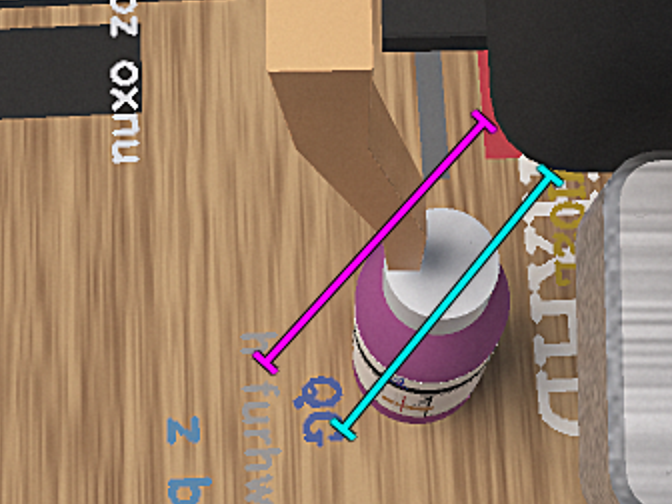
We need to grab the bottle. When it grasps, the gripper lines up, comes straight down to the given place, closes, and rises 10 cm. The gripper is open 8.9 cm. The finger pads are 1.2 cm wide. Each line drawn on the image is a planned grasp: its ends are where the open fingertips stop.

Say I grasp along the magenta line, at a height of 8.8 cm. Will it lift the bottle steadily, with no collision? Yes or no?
No
